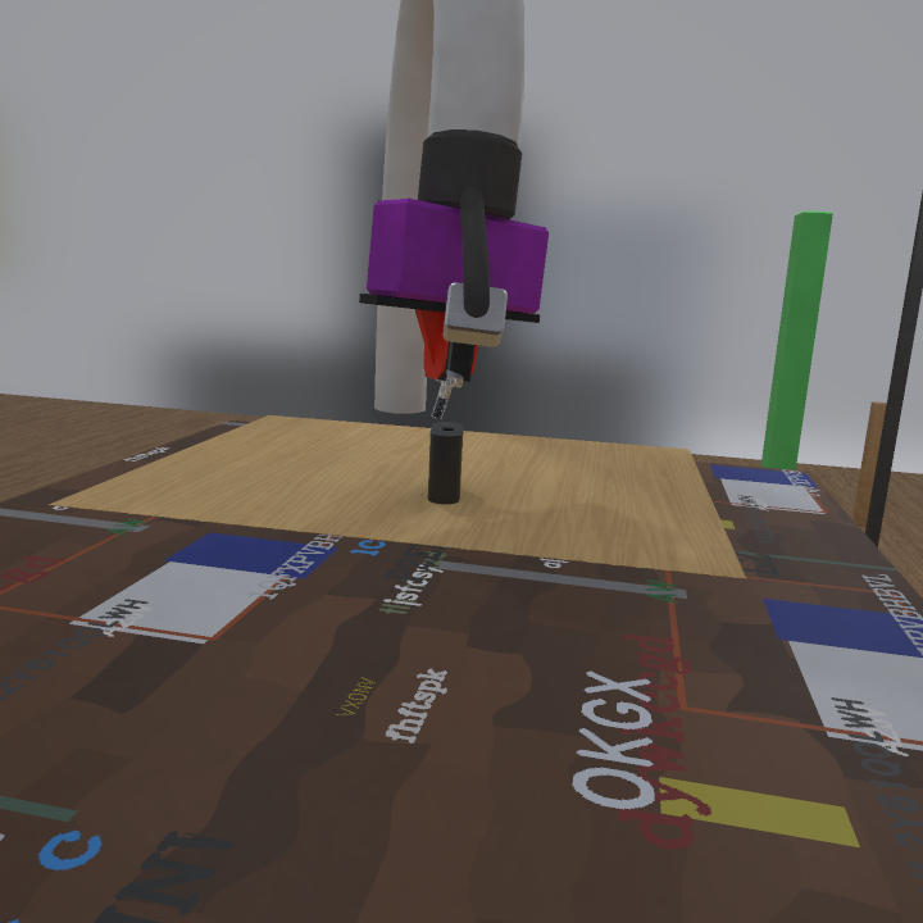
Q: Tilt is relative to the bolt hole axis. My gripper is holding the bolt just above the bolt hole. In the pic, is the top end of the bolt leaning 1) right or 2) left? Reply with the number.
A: 1
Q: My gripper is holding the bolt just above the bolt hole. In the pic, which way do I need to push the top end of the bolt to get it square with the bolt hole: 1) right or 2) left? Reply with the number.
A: 2
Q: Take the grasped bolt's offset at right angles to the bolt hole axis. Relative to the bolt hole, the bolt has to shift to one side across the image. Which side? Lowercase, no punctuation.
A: right
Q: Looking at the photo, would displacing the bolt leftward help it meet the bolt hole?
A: No
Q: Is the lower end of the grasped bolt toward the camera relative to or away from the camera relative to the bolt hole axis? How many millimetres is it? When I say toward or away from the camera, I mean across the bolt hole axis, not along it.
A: Hard to tell from this view: somewhere between 1.0 mm toward and 18.0 mm away. I'd look again from closer, or from another side.
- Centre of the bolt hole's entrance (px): (447, 429)
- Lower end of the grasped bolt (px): (436, 417)
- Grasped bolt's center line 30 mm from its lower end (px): (450, 375)
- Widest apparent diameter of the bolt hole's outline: 13 px
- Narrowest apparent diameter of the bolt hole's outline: 3 px
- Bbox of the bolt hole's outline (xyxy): [440, 427, 454, 430]
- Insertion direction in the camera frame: [-0.05, 0.97, 0.23]
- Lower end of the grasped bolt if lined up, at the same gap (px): (447, 419)
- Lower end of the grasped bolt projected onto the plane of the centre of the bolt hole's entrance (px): (436, 426)
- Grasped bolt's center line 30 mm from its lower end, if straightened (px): (438, 373)
